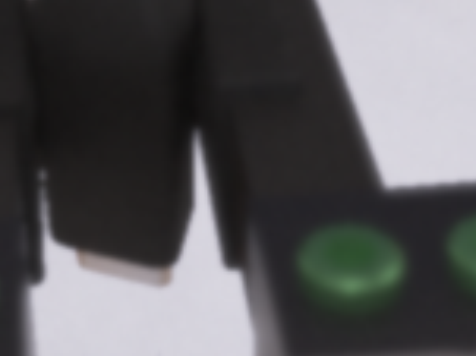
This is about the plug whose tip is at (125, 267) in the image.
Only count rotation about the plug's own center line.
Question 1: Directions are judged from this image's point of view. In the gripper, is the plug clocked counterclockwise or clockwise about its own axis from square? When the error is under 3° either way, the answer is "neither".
clockwise
